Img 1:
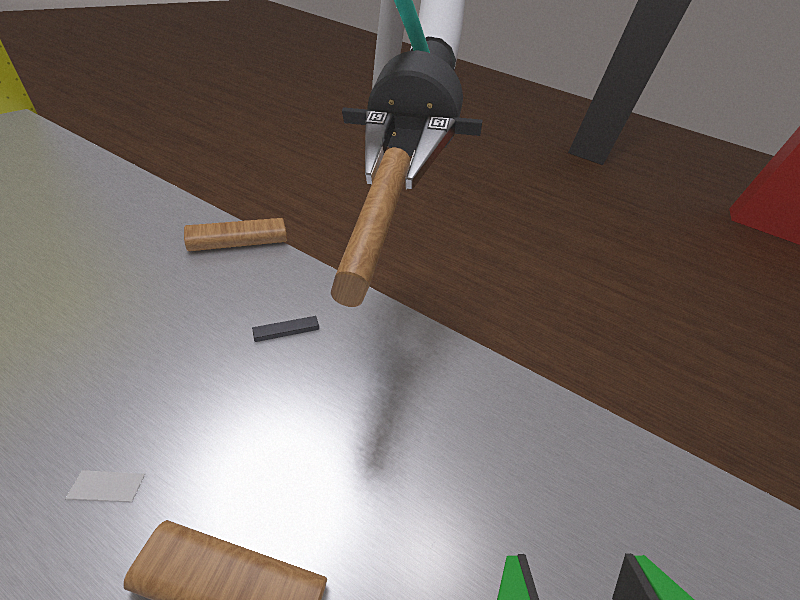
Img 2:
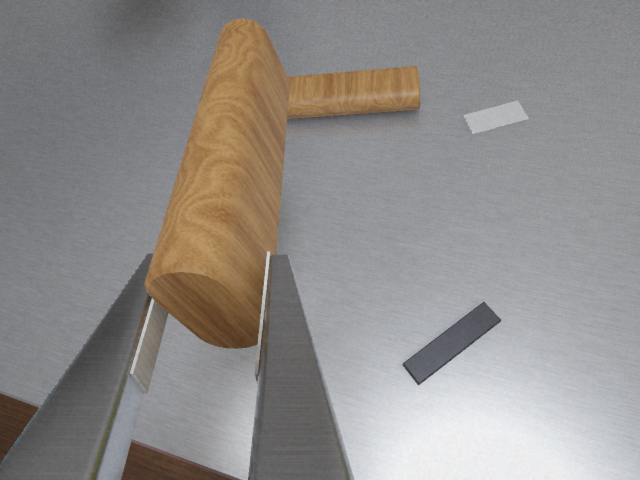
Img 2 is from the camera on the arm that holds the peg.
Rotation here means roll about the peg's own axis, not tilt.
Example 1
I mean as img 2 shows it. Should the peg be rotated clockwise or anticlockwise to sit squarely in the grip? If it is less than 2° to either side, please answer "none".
Clockwise

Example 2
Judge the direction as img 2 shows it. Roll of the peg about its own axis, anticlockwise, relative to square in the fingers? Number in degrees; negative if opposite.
+20
